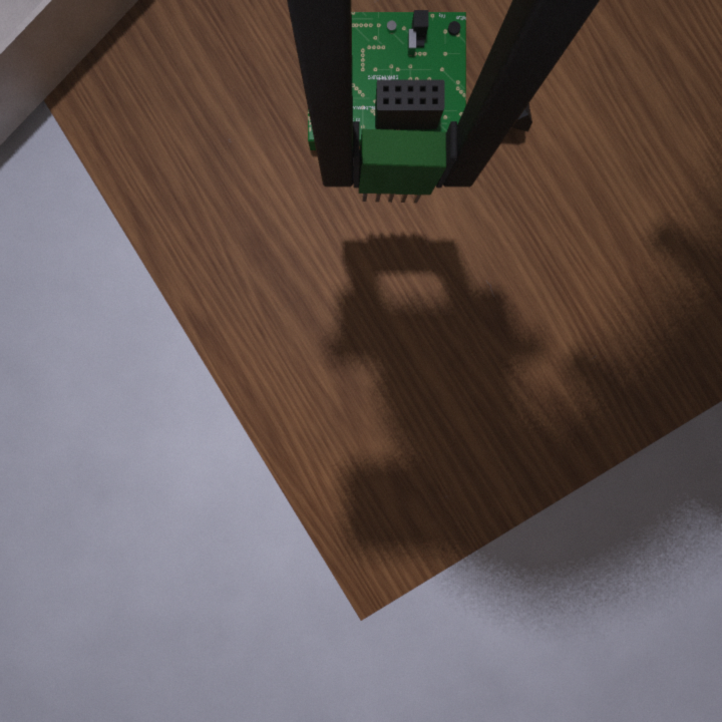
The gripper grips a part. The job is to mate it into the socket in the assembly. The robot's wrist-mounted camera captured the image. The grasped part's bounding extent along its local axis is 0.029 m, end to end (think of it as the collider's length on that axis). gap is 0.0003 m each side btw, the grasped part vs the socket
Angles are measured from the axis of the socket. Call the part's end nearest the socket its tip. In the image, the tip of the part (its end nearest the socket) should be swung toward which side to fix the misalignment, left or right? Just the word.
right
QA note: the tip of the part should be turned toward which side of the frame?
Right
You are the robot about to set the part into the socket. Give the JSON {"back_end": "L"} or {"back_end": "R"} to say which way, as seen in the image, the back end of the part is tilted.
{"back_end": "R"}
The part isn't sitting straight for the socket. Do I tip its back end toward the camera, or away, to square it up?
Toward
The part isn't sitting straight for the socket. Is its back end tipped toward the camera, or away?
Away
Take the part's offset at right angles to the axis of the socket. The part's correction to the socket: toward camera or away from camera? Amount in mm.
Away from camera, 44.8 mm.
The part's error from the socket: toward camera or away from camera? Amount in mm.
Toward camera, 44.8 mm.
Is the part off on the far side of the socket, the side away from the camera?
No
